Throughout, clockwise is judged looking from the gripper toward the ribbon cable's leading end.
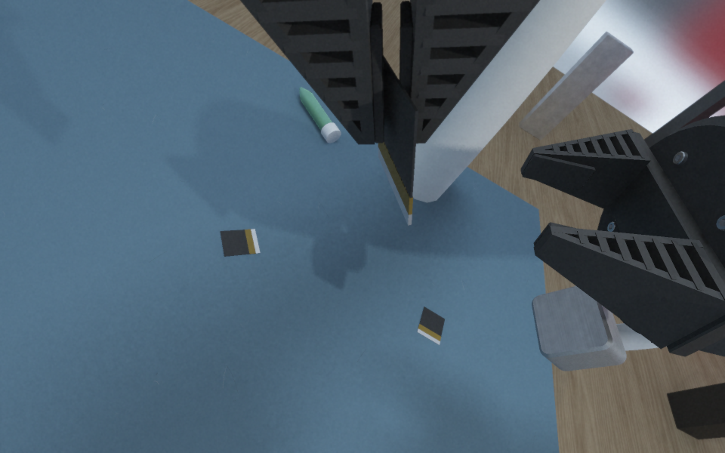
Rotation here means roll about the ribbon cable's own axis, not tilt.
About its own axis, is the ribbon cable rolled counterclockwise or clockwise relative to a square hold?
Counterclockwise

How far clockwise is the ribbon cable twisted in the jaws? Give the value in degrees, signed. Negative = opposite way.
-17
